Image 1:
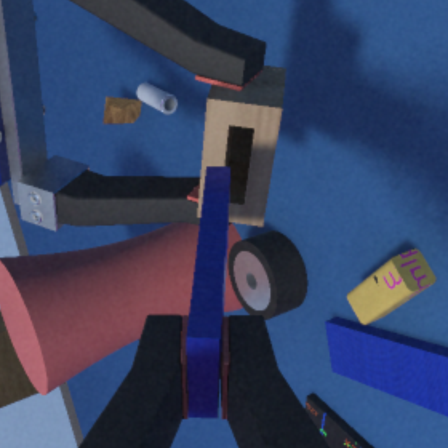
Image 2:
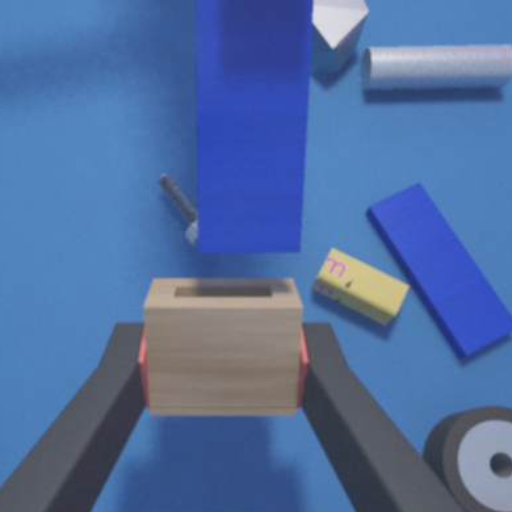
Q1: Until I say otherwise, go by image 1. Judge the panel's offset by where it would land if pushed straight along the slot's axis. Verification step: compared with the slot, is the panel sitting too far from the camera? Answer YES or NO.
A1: YES
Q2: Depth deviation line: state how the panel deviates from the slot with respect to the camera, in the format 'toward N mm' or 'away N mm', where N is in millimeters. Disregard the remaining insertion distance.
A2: away 6.5 mm
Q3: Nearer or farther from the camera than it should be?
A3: farther
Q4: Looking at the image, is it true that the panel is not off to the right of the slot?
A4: Yes
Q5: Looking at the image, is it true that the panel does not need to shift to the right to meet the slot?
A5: No
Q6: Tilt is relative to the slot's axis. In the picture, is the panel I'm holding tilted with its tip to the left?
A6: Yes
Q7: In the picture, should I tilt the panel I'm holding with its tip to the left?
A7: No
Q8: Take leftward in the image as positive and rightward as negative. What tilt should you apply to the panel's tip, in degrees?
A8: -4°
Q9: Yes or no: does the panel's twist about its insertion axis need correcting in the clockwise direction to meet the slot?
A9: Yes
